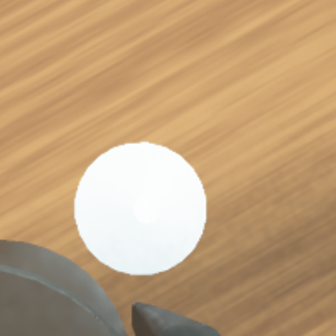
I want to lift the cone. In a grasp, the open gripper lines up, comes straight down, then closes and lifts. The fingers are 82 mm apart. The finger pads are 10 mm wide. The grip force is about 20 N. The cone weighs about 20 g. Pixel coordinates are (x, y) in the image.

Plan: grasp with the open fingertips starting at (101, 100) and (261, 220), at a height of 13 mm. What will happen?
The fingers miss it, and close on air.
